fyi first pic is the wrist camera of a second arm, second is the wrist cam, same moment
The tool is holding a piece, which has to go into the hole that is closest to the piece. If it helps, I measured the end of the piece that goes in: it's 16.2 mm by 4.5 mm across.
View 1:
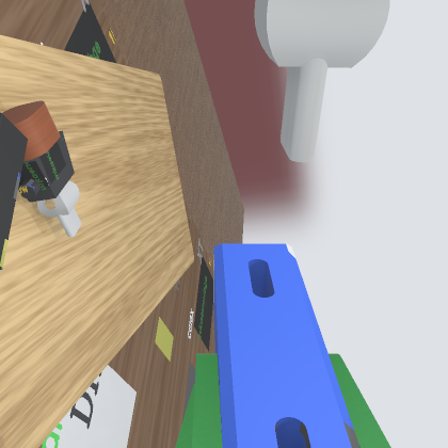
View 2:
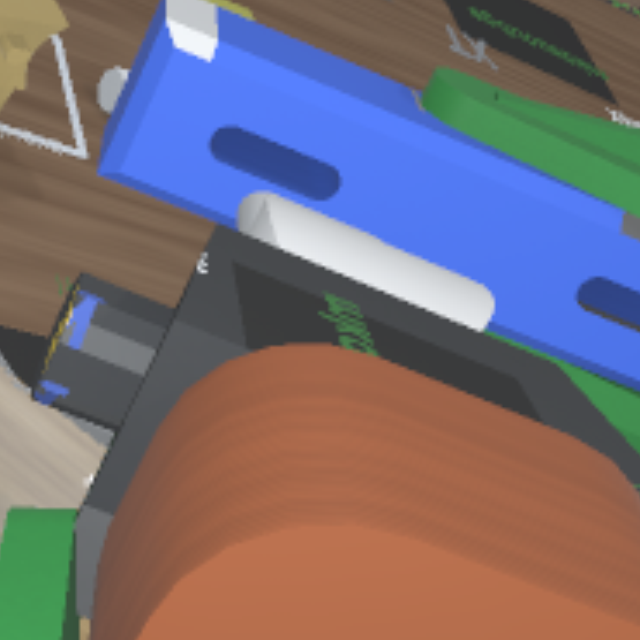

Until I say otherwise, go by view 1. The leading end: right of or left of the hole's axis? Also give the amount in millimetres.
right, 5 mm
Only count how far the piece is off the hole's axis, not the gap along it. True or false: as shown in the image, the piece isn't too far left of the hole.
True
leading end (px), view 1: [295, 150]
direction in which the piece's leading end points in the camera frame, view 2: [0.02, -0.39, 0.92]
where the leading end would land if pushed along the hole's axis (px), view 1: [281, 277]
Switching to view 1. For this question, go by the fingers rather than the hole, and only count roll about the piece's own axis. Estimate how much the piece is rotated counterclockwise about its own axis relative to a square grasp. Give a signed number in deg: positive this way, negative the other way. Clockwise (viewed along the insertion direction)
-23
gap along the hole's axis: 29 mm
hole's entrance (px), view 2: [275, 163]
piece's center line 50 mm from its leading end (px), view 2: [363, 522]
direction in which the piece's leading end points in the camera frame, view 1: [-0.02, 0.84, 0.54]
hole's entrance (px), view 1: [260, 277]
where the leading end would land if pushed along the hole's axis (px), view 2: [294, 130]
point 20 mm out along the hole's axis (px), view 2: [285, 233]
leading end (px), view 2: [314, 233]
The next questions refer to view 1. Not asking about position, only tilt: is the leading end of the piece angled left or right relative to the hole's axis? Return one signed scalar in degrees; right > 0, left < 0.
-1
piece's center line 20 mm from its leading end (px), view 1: [311, 32]
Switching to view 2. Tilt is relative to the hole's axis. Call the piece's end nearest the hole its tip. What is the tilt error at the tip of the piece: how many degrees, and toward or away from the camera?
2° away from the camera
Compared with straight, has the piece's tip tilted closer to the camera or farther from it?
Farther from the camera.
